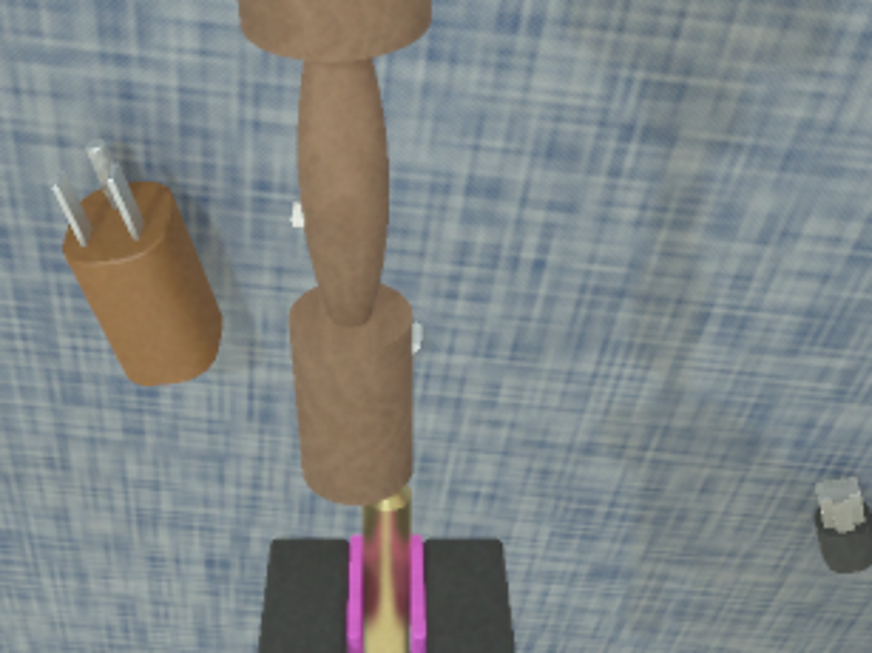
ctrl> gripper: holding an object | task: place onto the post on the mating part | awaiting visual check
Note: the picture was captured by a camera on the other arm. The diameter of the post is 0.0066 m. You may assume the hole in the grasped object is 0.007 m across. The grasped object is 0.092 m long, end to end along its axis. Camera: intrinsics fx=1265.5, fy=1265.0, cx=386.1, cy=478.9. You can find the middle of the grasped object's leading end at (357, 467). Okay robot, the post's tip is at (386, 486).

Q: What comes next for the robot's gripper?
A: Swing the object's tail end 3° farther from the camera, pivoting on its leading end. Move the object 3.6 mm right. Then slide it straight on.

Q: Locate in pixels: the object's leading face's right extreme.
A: (413, 466)

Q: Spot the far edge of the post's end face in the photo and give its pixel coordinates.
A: (386, 475)

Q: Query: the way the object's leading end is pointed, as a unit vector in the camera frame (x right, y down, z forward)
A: [0.02, 0.72, 0.69]

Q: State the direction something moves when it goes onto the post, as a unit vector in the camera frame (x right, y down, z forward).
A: [0.00, 0.75, 0.66]

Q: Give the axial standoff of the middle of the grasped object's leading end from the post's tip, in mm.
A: 2.9 mm

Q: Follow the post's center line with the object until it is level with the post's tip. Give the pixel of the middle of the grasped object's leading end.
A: (358, 484)

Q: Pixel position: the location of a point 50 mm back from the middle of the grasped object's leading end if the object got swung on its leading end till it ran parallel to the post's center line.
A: (350, 91)

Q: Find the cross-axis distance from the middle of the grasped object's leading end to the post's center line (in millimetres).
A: 3.7 mm
